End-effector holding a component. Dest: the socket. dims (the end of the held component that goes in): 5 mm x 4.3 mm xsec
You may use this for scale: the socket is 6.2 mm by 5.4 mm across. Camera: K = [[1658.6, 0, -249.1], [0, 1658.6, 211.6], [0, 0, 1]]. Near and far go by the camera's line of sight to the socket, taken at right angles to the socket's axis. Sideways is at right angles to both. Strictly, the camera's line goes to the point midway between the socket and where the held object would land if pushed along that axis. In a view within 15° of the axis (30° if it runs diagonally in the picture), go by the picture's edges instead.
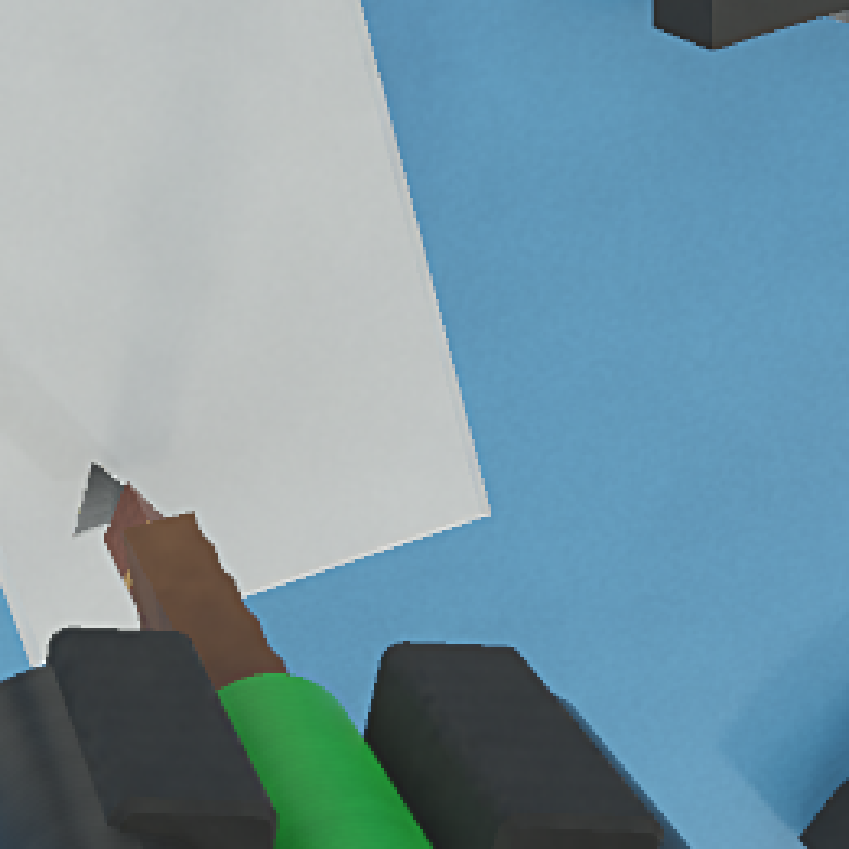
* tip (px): x=132, y=513
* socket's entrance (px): x=107, y=502
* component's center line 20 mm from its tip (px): x=225, y=686
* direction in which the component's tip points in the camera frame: [-0.07, -0.36, 0.93]
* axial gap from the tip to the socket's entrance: 2 mm
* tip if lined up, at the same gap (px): x=114, y=518
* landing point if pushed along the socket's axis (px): x=124, y=497

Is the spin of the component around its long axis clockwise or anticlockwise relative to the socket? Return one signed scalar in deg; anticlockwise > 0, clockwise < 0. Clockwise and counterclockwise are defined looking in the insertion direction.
-6.4

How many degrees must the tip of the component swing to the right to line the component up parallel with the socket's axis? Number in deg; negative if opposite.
0.9

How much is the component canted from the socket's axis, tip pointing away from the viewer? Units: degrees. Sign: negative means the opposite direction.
-3.1
